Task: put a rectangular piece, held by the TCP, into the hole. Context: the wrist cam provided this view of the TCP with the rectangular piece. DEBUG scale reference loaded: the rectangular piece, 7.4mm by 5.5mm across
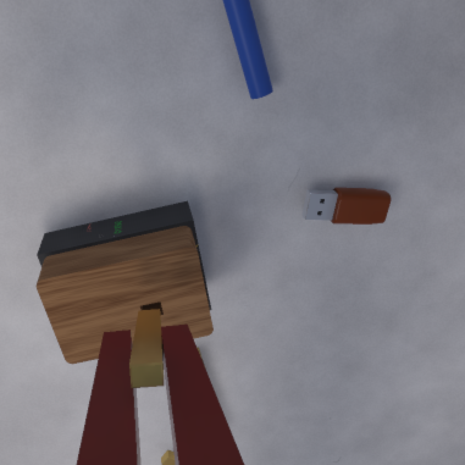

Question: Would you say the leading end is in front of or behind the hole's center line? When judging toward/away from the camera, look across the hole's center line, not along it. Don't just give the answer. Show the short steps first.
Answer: Leading end at (149, 317), hole at (151, 310)
Gap along the axis ≈ 15.1 mm
Pushed straight in, it lands at (148, 293)
Its miss has a component of 16.9 px toward the viewer
Scale that way ≈ 2.23 px/mm
Offset = 16.9 / 2.23 = 7.6 mm
So: in front

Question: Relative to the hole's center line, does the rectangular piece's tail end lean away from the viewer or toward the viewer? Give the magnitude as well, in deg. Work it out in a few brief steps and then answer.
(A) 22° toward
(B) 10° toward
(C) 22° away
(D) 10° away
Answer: If it were straight, the rectangular piece would be seen about 35° from end-on
It's seen about 13° from end-on
Its tail end leans 35 - 13 = 22° toward the viewer, so its leading end points away from the viewer
So: A

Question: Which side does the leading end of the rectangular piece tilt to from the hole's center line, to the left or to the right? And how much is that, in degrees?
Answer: right, 1°

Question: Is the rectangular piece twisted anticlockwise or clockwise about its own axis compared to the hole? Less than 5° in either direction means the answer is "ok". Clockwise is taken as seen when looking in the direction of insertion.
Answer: clockwise
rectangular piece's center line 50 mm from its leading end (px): (147, 362)
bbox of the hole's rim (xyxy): [139, 301, 163, 318]
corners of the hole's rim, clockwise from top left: (139, 306), (160, 301), (163, 314), (143, 318)
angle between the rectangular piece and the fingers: 31°
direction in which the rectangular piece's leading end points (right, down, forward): [0.00, -0.08, 1.00]
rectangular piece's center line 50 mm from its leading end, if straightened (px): (158, 432)
